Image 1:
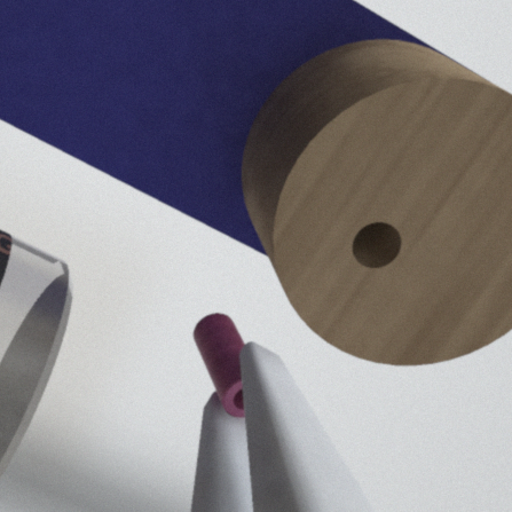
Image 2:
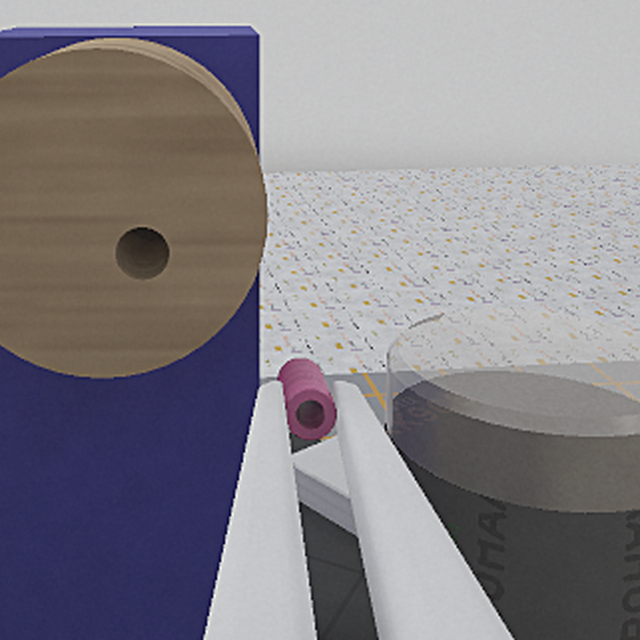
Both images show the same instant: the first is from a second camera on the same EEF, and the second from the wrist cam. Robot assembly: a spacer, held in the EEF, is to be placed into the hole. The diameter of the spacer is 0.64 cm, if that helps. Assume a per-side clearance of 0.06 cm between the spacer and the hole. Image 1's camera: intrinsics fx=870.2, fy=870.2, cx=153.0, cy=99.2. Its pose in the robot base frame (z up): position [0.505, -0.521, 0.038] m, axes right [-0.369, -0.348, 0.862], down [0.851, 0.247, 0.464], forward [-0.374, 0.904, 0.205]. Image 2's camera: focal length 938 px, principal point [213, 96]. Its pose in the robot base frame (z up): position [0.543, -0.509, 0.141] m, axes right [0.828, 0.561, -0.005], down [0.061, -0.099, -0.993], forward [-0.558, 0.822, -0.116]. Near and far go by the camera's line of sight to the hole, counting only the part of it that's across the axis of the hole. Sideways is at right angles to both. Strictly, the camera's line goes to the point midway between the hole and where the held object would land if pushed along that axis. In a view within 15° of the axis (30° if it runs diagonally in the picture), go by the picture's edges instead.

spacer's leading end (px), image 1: [214, 331]
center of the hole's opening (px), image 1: [376, 245]
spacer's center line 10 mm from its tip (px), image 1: [234, 374]
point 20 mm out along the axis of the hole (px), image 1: [427, 312]
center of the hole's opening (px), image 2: [142, 253]
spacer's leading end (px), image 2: [300, 380]
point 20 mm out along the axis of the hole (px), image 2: [130, 301]
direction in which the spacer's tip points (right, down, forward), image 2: [0.01, 0.03, 1.00]
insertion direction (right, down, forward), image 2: [0.00, -0.12, 0.99]
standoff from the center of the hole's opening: 5 mm
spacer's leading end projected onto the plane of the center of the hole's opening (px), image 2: [297, 366]
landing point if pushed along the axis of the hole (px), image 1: [209, 314]
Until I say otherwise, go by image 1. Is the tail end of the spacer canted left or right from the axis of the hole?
right
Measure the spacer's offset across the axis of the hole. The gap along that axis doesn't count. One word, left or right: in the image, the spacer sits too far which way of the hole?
left
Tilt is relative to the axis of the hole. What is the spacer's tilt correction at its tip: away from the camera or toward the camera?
The tip needs 7° away from the camera.
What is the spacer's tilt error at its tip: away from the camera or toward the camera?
The tip is off by 7° toward the camera.
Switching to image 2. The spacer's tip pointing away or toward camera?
away
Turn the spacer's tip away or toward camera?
toward
